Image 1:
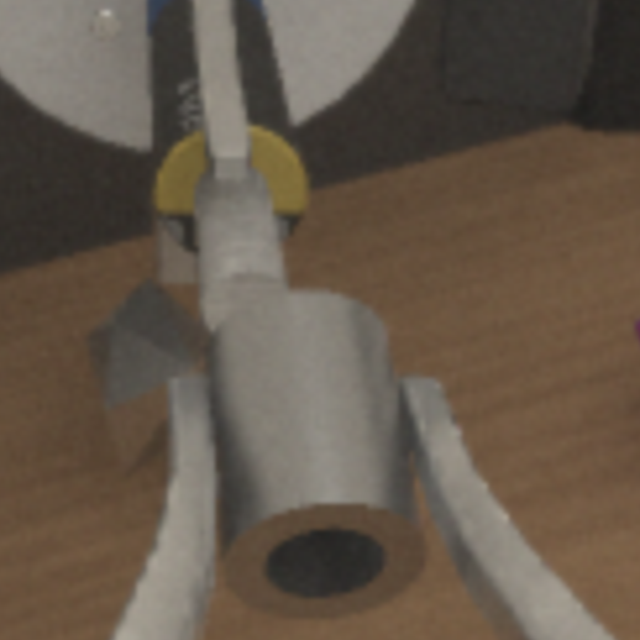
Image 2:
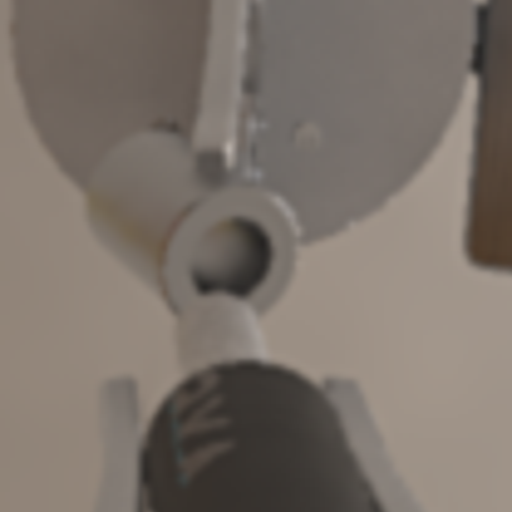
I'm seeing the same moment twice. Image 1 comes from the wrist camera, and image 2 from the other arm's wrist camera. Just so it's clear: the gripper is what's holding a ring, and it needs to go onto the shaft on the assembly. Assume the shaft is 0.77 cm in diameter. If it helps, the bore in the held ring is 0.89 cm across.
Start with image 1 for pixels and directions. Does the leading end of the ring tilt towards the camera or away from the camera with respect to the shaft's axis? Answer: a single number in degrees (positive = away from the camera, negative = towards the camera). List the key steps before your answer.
If it were straight, the ring would be seen about 29° from end-on
It's seen about 49° from end-on
Its back end leans 49 - 29 = 20° away from the camera, so its leading end points towards the camera
So: -20
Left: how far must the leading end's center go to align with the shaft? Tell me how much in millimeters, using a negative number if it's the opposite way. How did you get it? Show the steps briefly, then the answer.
Leading end at (295, 350), shaft at (247, 310)
Gap along the axis ≈ 11.6 mm
Pushed straight on, it lands at (283, 286)
Its miss has a component of 39.3 px right
Scale that way ≈ 11.42 px/mm
Offset = 39.3 / 11.42 = 3.4 mm
So: 3.4
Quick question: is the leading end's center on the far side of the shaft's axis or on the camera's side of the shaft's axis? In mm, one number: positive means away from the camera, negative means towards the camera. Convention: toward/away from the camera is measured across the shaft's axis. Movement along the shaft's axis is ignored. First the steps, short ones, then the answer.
Image 1: leading end at (295, 350), shaft at (247, 310)
Image 2: leading end at (231, 260), shaft at (216, 332)
Let g be the gap along the axis, d the offset away from image 1's camera, and s the offset to the right in image 1
s ≈ 3.4 mm
In image 1 it looks 3.8 mm out along the axis: 0.47 g + 0.88 d - 0.02 s = 3.8
In image 2 it looks 3.0 mm across the axis (right is positive): -0.91 d + 0.41 s = 3.0
Solving: g = 11.5 mm, d = -1.8 mm
So: -1.8
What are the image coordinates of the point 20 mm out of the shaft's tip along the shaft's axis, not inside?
(264, 429)
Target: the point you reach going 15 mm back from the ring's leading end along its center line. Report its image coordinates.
(316, 500)
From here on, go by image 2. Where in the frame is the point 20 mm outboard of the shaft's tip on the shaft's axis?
(200, 263)
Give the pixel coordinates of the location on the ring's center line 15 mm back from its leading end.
(170, 213)
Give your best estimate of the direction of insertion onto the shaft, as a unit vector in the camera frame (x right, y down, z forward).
[0.00, 0.34, -0.94]
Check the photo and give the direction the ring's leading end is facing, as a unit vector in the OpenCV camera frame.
[0.34, 0.35, -0.87]
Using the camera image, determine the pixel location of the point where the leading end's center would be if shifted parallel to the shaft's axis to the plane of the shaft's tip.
(243, 301)
